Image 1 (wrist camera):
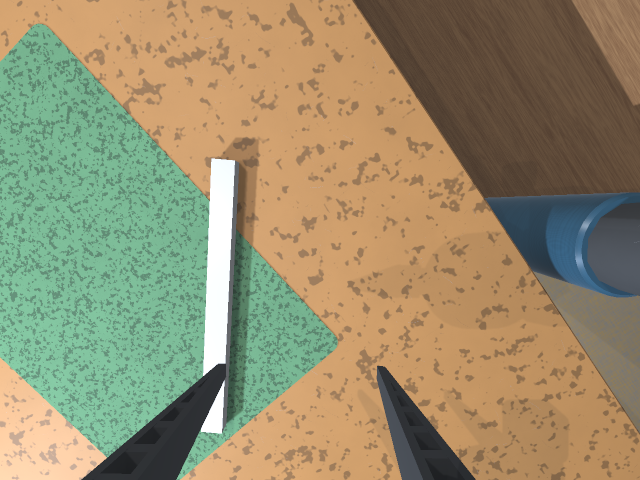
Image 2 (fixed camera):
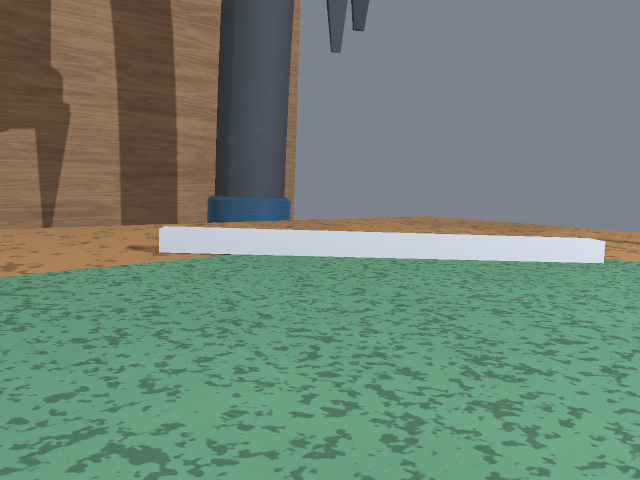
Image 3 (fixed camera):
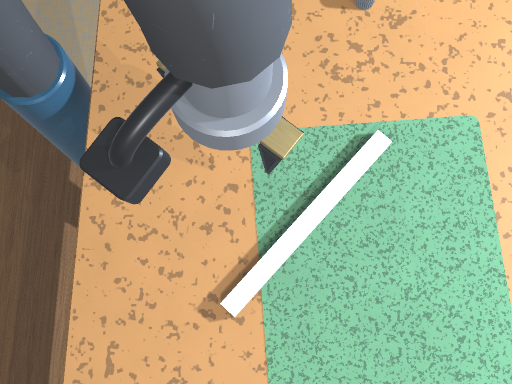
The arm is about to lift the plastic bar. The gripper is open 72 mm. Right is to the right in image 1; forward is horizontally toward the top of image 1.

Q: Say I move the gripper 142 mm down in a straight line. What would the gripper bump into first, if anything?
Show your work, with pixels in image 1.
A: Path of the gripper's tip: (301, 371) to (312, 287)
Height above the table: 136 mm to -6 mm
After 137 mm, a finger hits the table at (273, 285).
Answer: The table
